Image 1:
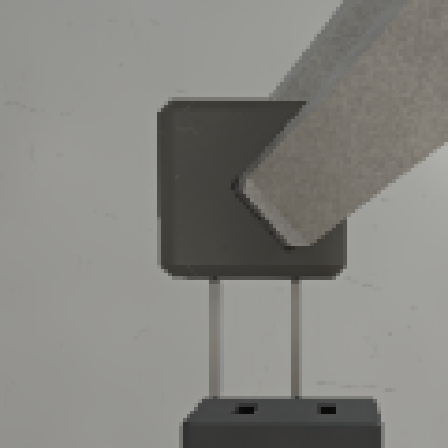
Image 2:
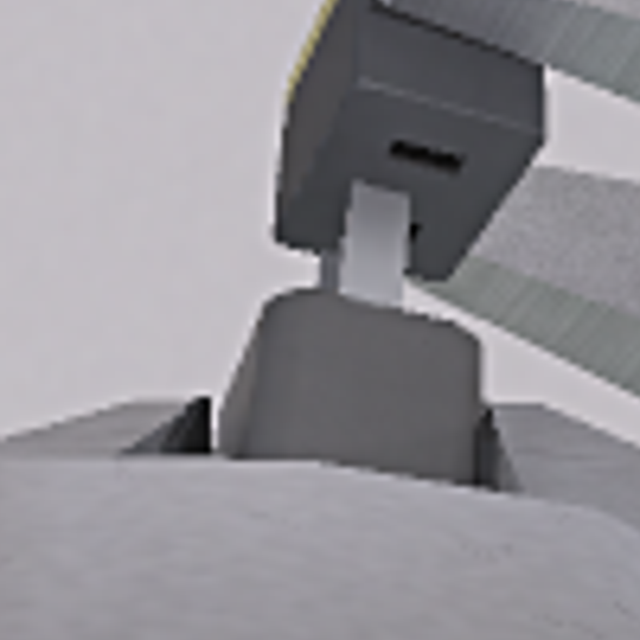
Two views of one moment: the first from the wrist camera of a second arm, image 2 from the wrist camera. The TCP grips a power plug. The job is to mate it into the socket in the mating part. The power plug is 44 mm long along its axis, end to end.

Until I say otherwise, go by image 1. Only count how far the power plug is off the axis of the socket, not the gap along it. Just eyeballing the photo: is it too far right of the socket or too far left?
It's too far left.
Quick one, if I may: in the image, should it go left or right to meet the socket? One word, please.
right
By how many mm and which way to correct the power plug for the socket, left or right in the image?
4.6 mm right
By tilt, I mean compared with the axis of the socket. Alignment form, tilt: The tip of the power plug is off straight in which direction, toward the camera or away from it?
The tip is off straight by 3° toward the camera.
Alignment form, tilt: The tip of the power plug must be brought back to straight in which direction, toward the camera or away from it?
The tip must be brought back 3° away from the camera.
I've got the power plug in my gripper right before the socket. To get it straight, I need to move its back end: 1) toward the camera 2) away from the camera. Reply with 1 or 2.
1
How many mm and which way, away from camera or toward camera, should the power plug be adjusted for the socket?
3.2 mm toward the camera.
